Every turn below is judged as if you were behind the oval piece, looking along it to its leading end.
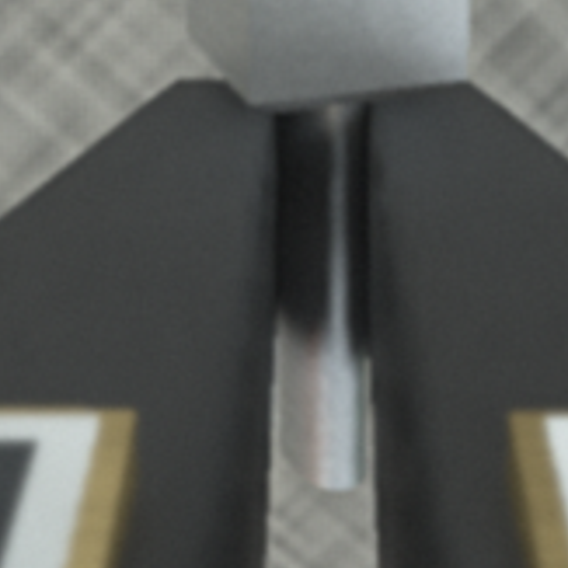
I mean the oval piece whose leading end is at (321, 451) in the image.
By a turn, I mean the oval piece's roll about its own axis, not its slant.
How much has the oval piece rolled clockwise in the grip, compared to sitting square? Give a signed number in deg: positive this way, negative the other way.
-19
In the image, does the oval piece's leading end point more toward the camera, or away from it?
away
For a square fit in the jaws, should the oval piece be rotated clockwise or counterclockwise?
clockwise
